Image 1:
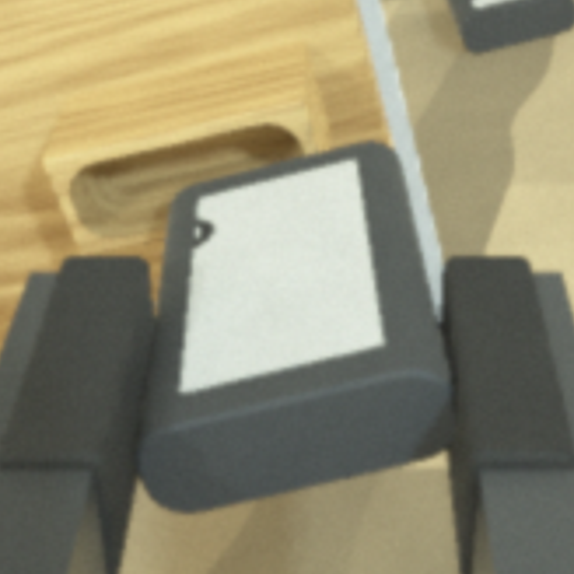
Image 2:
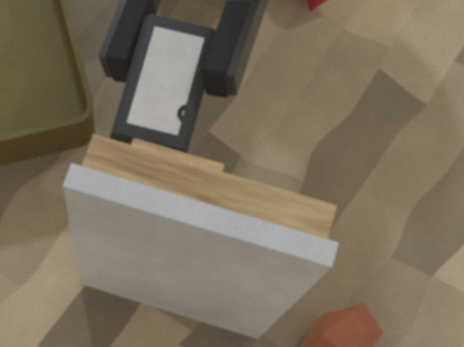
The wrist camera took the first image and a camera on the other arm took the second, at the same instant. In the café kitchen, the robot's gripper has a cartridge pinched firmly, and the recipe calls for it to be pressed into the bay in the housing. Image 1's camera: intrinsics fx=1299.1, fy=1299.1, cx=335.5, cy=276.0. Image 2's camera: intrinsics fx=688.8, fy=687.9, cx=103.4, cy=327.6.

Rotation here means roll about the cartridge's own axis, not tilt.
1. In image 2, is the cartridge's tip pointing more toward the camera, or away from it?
toward
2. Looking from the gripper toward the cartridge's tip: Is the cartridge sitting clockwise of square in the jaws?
no
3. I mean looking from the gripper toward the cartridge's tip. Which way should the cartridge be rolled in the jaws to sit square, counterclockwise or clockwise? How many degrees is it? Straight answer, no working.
clockwise, 14.2°
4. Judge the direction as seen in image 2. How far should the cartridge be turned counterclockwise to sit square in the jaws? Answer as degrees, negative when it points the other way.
14.2
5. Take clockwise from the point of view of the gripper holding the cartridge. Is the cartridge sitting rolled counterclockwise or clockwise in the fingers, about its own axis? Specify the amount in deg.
counterclockwise, 14.2°
